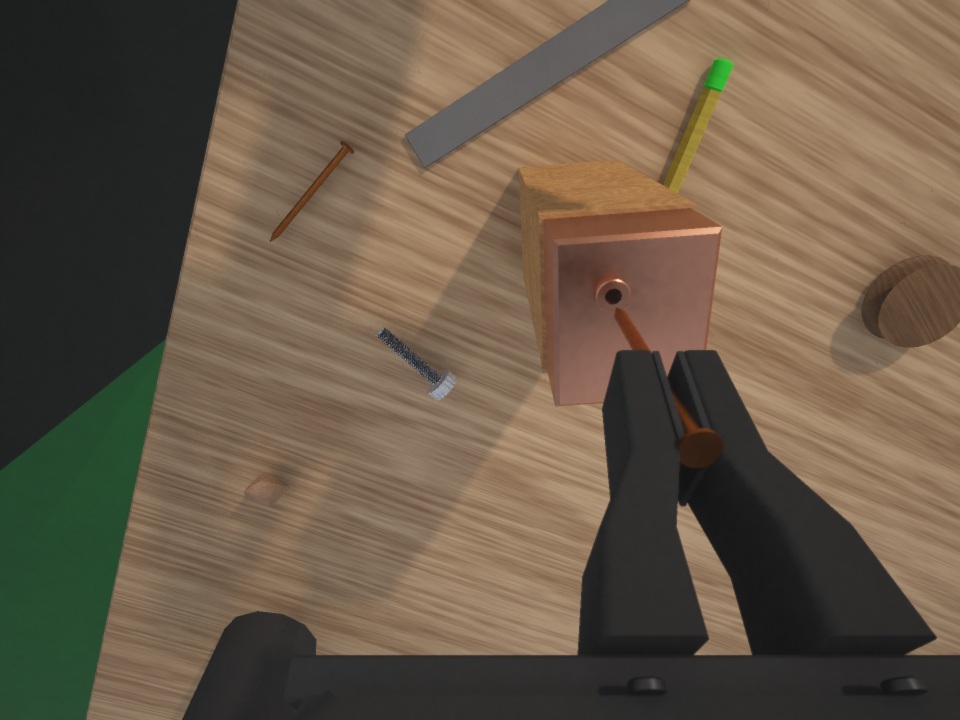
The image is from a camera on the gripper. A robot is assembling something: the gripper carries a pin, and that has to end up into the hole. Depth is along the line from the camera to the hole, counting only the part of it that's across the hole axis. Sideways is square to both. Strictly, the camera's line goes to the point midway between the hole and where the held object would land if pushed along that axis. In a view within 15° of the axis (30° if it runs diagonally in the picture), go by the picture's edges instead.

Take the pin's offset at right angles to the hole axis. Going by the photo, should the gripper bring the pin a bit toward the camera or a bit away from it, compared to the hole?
A bit toward the camera, 2 mm.
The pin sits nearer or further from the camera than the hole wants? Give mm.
Further, 2 mm.
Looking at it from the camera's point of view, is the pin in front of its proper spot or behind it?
behind
